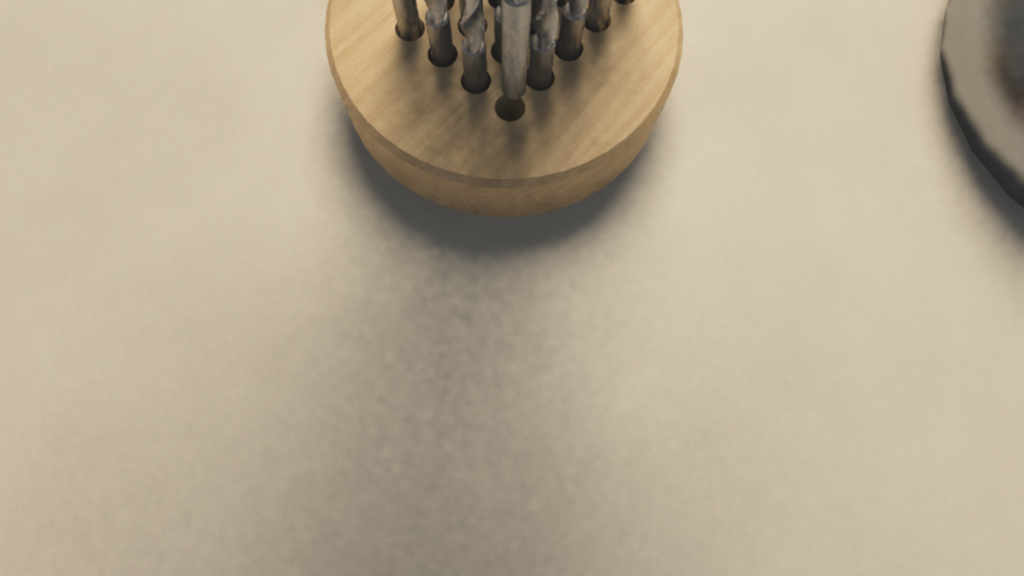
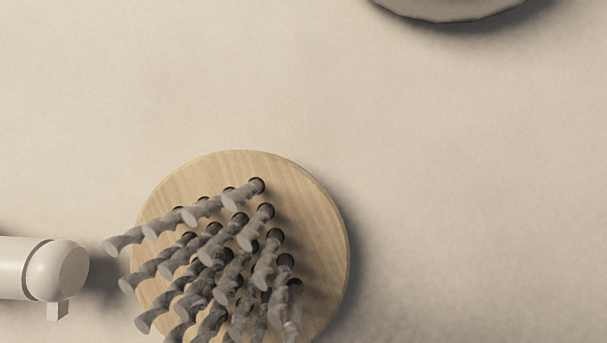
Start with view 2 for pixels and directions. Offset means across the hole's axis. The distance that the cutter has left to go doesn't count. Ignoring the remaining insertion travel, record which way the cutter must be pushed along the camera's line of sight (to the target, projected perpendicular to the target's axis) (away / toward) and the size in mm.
Away, 0.7 mm
